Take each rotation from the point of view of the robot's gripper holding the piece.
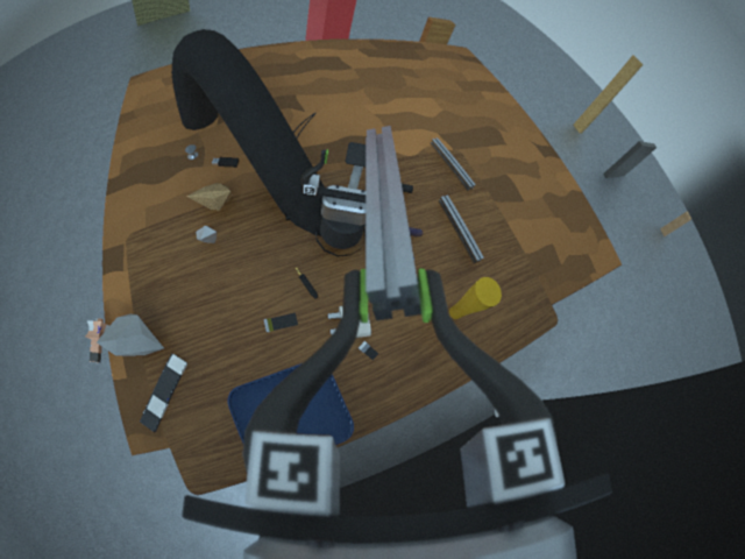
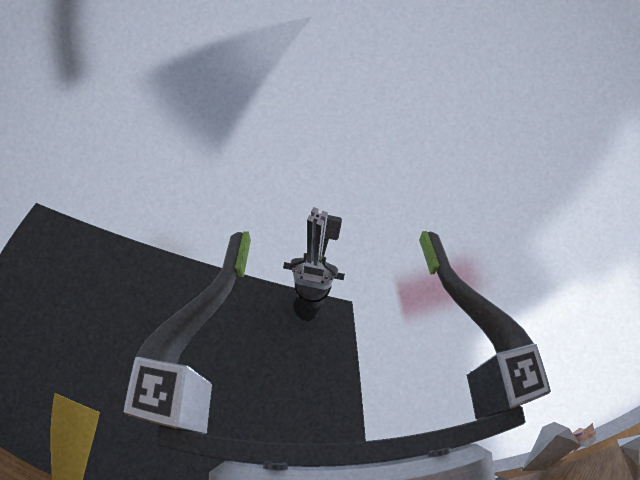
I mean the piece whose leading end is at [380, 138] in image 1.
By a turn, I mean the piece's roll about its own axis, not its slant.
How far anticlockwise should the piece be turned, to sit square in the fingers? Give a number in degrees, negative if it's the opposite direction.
-12
